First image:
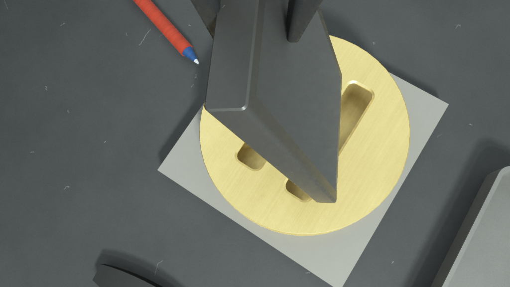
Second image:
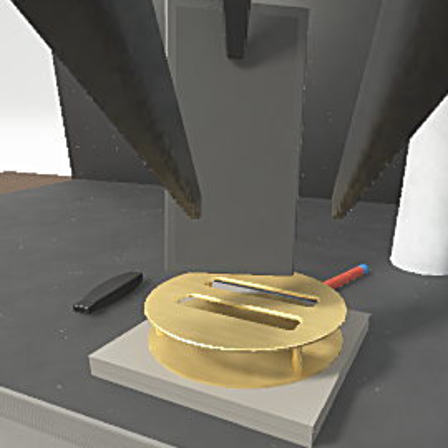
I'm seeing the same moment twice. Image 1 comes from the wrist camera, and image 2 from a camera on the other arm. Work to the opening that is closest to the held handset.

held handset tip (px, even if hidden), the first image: [329, 135]
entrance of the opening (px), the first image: [329, 139]
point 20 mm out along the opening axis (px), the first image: [332, 130]
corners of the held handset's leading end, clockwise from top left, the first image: [323, 75], [341, 74], [335, 202], [315, 201]
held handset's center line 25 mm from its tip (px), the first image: [320, 119]
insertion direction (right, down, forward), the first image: [0.08, 0.24, 0.97]
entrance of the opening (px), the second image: [236, 310]
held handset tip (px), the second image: [230, 273]
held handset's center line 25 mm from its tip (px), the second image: [231, 227]
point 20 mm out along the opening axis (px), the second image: [236, 278]
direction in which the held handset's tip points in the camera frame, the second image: [-0.05, 0.98, 0.20]
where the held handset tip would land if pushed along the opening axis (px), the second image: [230, 308]
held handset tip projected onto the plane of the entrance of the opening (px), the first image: [325, 145]

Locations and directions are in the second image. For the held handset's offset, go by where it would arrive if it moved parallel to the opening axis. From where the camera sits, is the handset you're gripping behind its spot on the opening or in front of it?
Behind

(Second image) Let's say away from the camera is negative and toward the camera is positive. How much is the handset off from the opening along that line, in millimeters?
-2 mm

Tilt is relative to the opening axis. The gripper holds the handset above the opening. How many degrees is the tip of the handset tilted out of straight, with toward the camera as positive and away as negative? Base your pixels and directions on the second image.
+14°

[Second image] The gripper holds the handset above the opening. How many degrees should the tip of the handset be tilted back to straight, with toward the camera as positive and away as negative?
-14°

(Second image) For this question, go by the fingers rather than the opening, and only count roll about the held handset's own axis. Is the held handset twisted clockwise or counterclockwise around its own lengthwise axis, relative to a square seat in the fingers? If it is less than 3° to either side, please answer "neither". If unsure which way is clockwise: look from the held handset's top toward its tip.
clockwise

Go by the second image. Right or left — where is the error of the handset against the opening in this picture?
Left

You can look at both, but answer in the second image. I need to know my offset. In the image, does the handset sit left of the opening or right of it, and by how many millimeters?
Left of it, 4 mm

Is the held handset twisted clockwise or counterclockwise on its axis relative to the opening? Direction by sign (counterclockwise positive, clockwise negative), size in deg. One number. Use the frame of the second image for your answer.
28

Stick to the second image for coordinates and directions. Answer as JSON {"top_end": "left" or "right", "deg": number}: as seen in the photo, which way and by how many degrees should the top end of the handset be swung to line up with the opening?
{"top_end": "left", "deg": 2}

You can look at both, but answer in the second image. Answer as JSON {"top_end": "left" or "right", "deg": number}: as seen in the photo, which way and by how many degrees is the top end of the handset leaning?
{"top_end": "right", "deg": 2}
